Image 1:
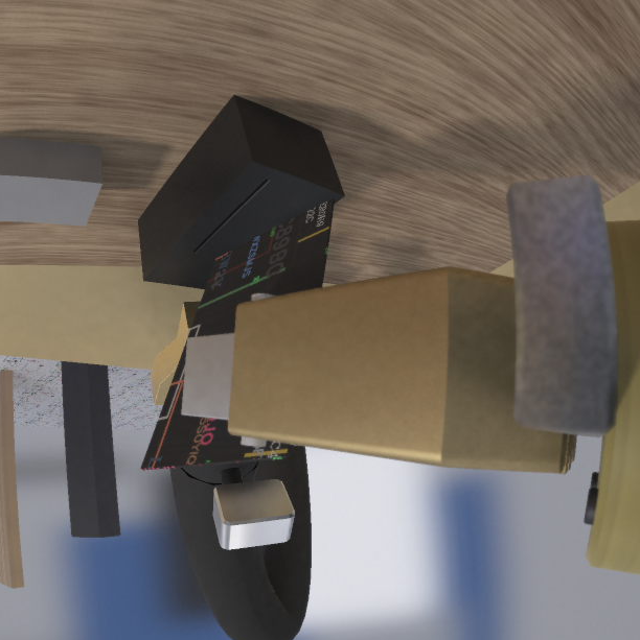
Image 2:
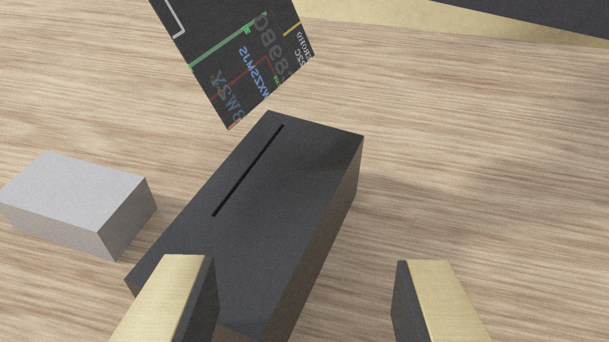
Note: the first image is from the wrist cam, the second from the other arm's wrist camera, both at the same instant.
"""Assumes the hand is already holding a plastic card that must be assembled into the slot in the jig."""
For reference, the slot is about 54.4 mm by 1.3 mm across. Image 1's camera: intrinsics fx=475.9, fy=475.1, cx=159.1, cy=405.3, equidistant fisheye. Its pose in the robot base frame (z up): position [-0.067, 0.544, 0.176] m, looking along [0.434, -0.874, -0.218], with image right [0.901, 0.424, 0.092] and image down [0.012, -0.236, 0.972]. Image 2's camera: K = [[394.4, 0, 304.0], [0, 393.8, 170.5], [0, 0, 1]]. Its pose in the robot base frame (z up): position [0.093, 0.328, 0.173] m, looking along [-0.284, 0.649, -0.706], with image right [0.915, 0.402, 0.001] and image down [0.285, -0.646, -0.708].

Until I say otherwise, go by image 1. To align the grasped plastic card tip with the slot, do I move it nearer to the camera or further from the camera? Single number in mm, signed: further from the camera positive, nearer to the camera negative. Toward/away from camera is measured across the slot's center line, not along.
17.5

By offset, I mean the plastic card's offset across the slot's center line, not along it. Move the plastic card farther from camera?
Yes

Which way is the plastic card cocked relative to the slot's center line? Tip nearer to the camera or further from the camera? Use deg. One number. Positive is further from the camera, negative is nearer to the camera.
18

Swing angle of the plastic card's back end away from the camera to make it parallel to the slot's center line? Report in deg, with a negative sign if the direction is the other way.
18

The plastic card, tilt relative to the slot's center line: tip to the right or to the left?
Right

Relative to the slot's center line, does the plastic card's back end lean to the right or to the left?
Left

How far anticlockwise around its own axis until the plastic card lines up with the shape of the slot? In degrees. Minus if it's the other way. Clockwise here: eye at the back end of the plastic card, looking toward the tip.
12

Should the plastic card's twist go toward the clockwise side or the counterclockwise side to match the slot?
counterclockwise
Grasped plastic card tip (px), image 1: (270, 231)
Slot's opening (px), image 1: (227, 219)
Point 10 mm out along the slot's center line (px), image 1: (231, 240)
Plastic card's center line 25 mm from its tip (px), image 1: (255, 283)
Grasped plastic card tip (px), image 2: (275, 89)
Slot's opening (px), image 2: (252, 164)
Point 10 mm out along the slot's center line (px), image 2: (249, 144)
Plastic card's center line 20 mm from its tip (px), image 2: (250, 40)
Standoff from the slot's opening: 19.6 mm
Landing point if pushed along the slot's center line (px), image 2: (277, 129)
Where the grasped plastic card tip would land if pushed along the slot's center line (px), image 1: (259, 186)
